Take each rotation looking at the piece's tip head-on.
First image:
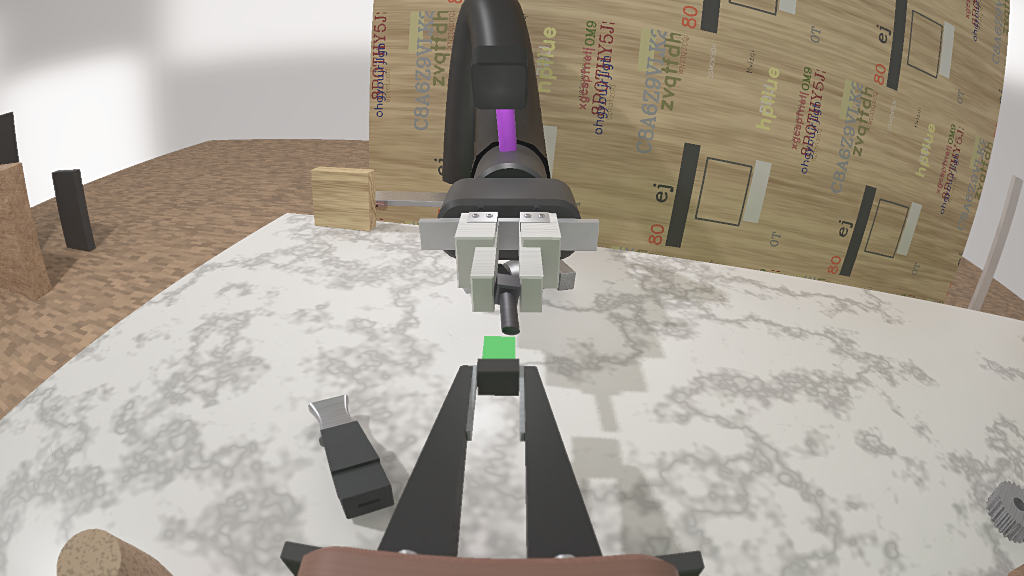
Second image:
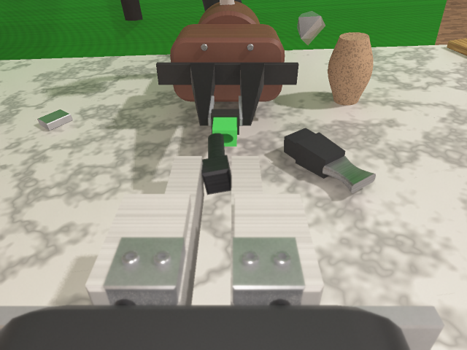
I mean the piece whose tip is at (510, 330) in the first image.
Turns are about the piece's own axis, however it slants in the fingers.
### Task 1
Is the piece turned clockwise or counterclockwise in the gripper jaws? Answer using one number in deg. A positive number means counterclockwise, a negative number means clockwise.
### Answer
-10
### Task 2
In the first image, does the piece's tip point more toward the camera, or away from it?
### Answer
Toward
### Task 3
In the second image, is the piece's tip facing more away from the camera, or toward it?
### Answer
Away
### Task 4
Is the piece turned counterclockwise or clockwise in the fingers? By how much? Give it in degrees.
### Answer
10° clockwise
